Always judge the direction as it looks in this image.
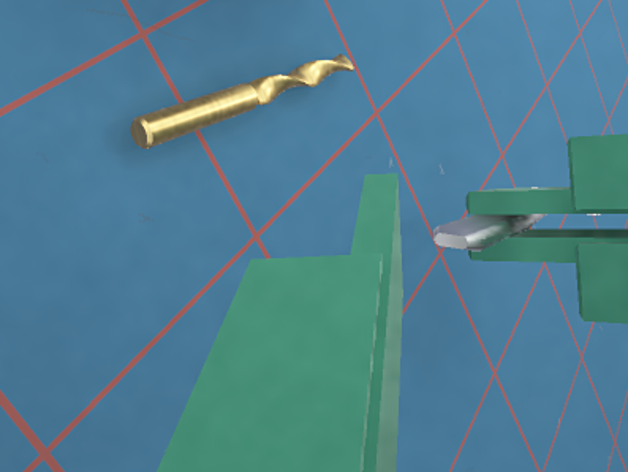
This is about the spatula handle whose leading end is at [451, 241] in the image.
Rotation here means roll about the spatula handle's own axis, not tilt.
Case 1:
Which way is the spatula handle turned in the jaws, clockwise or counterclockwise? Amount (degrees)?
Clockwise, 7°
